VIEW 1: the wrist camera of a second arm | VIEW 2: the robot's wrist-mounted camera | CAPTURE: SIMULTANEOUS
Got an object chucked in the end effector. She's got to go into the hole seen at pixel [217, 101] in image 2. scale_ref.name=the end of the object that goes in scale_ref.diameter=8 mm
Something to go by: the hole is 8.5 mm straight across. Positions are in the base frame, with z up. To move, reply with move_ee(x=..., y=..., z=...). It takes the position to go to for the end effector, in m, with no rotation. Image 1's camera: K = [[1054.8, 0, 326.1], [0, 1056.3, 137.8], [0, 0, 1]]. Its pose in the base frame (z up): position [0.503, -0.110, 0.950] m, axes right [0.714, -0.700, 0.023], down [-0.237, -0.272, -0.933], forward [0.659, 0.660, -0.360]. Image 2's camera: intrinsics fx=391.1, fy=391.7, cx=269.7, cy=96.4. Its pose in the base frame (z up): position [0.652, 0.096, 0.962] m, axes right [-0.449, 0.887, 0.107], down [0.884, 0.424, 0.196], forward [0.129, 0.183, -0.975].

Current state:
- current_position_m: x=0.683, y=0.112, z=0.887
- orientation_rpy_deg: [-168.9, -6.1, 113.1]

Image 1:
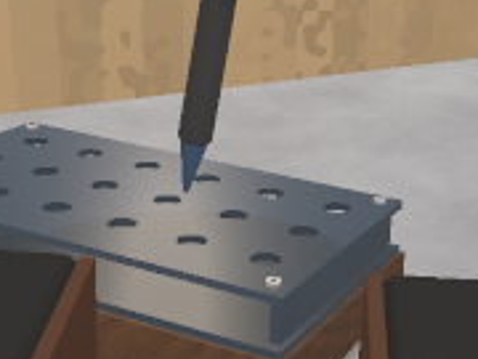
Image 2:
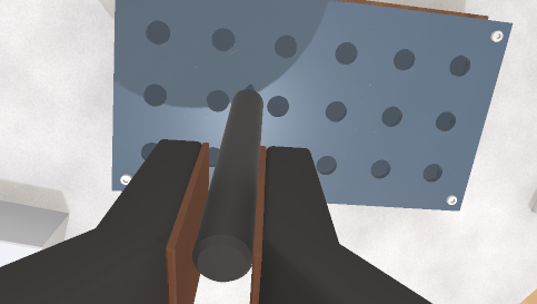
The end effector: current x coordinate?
0.683
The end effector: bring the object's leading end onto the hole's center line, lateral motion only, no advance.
move_ee(x=0.695, y=0.105, z=0.886)
